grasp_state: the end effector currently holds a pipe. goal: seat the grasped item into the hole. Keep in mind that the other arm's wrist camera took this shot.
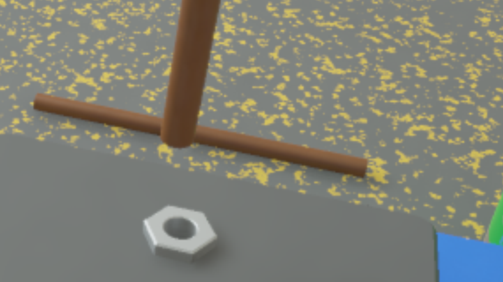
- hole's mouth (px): (180, 227)
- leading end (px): (177, 138)
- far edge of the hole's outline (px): (181, 216)
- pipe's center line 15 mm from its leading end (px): (189, 68)
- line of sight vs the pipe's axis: 53°
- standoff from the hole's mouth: 24 mm
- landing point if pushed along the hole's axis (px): (163, 237)
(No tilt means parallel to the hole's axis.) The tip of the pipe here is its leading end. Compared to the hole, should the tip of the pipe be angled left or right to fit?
Right.
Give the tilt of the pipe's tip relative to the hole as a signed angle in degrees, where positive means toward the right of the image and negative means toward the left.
-2°
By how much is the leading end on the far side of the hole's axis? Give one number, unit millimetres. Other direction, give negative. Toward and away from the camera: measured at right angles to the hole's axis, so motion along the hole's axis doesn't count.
-4
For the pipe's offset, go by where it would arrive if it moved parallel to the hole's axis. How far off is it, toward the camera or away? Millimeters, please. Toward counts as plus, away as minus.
+4 mm
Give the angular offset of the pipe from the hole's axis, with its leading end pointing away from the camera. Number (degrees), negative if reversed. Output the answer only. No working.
+2
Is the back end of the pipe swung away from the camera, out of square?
No
